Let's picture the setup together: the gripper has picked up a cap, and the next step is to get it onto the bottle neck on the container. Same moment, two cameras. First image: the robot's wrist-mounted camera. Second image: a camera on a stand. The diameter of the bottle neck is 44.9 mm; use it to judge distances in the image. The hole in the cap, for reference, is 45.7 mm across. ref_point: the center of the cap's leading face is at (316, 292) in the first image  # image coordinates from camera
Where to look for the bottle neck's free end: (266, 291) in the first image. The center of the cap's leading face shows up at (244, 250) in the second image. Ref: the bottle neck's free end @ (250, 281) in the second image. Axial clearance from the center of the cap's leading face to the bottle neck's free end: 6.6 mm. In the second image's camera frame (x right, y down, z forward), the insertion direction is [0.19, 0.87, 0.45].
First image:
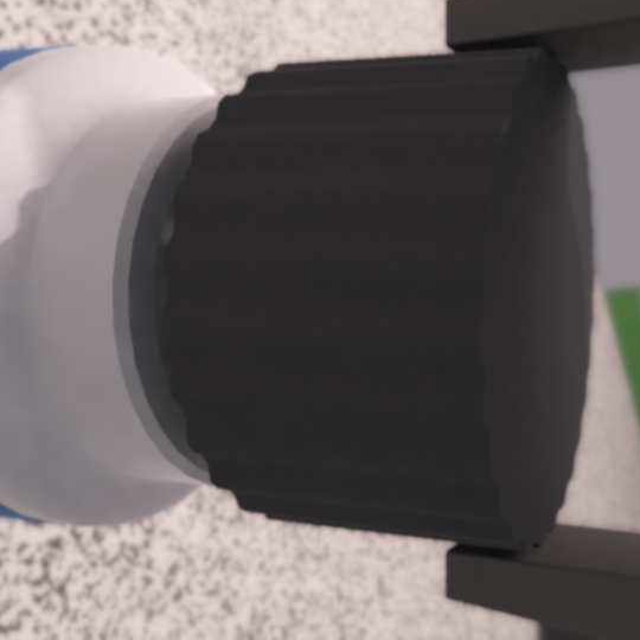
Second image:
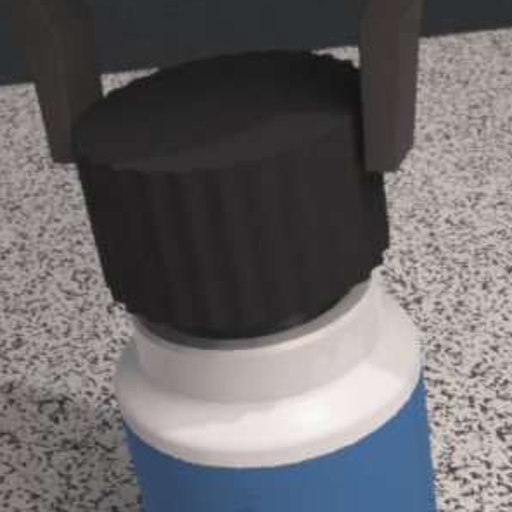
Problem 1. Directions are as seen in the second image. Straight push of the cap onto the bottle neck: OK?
Yes. It's lined up and straight, so guide it straight on.
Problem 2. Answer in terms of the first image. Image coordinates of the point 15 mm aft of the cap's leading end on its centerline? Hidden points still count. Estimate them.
(439, 296)
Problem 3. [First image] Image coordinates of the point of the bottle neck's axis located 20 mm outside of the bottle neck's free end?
(425, 296)
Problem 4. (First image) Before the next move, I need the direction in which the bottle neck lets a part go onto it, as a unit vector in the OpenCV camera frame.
[-0.96, -0.03, 0.27]
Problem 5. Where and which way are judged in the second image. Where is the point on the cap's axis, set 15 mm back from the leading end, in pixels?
(231, 174)
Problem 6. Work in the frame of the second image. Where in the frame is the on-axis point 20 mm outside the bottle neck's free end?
(232, 182)
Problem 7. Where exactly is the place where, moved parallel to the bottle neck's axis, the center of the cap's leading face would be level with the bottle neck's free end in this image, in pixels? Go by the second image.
(250, 282)
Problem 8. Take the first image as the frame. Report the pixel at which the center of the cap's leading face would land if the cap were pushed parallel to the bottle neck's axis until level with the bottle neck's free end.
(266, 291)
